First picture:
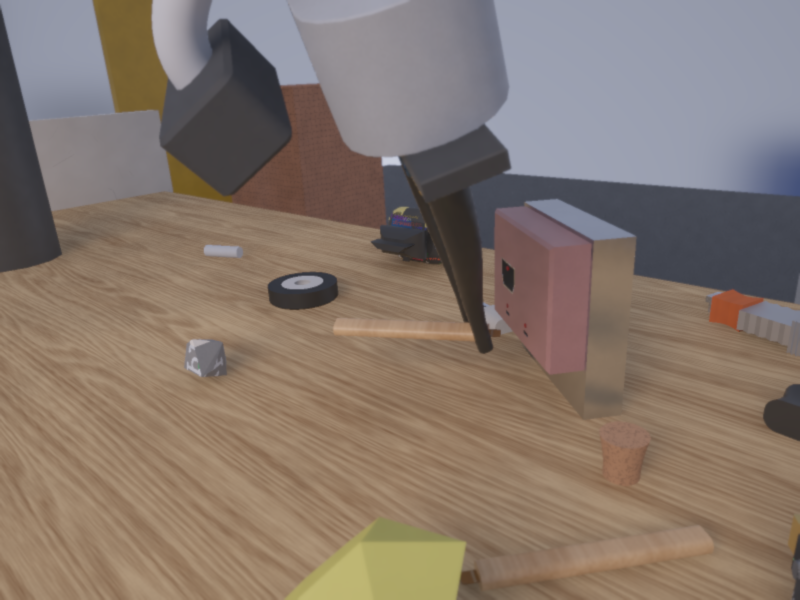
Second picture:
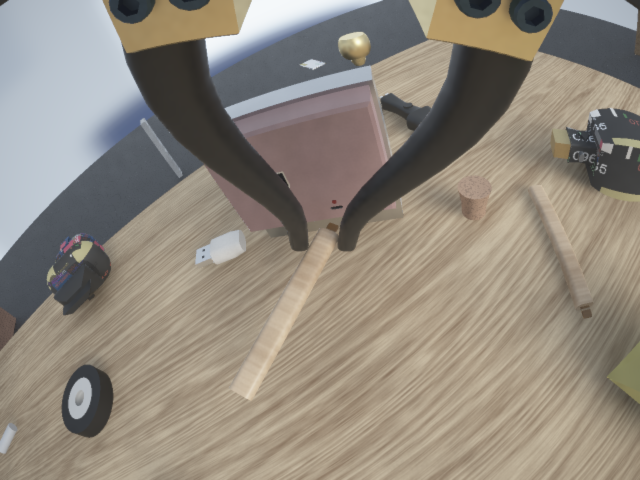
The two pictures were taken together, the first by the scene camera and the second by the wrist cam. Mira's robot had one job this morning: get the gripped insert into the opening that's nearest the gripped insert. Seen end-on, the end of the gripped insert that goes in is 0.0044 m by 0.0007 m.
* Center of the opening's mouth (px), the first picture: [525, 333]
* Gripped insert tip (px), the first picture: [500, 333]
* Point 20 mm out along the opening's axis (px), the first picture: [479, 338]
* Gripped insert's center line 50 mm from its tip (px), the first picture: [385, 328]
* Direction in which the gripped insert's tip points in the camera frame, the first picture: [0.97, 0.03, -0.24]
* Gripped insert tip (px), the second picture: [334, 224]
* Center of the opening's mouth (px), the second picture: [336, 207]
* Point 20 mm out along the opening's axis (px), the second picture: [333, 244]
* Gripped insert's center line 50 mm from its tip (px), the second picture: [272, 336]
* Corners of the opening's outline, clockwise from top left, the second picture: [330, 207], [341, 205], [342, 207], [331, 209]
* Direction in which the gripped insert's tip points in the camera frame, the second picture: [0.43, -0.77, 0.46]
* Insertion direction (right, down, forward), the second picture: [0.08, -0.78, 0.62]
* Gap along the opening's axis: 0.0108 m
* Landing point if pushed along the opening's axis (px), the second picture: [335, 205]
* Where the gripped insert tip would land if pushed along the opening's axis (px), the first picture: [525, 330]

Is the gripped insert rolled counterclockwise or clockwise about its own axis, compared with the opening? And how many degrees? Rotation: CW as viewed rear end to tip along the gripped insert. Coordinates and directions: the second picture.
Can't tell exactly from this view: somewhere between 33° clockwise and 3° clockwise. A closer look or another angle would help.

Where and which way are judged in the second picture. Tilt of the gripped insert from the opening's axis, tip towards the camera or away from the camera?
Towards

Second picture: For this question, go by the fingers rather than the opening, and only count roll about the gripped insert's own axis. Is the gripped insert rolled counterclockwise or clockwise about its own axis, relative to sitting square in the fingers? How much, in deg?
Can't tell exactly from this view: probably between 4° clockwise and 26° counterclockwise. I'd look again from closer, or from another side.

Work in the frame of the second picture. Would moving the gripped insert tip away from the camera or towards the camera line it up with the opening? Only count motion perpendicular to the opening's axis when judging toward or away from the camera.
Away

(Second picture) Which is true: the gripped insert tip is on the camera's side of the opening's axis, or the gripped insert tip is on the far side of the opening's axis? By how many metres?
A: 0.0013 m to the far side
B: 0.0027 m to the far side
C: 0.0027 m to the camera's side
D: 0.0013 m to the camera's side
D
